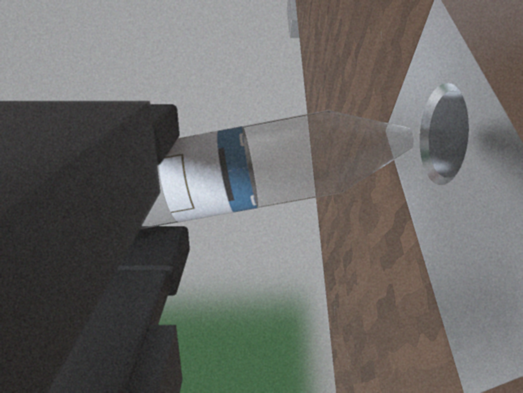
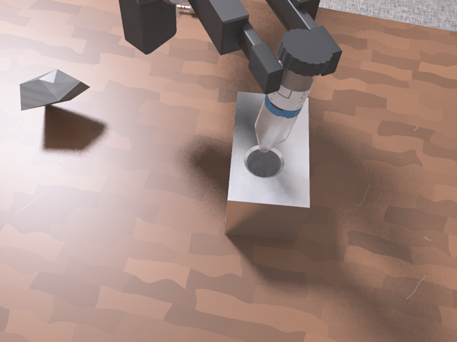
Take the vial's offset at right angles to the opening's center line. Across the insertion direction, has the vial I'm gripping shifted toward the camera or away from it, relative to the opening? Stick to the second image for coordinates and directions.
It has shifted away from the camera.
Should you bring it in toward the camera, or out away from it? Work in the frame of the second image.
In toward the camera
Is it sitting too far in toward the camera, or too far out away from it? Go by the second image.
Too far out away from it
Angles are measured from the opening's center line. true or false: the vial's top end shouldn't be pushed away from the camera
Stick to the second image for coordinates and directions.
true
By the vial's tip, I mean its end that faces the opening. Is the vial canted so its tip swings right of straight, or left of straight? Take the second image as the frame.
Left
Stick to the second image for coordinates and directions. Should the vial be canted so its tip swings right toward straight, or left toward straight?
Right
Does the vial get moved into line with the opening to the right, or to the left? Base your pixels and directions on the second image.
right
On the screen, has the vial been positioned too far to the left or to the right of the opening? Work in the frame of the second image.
It has been positioned too far to the left.
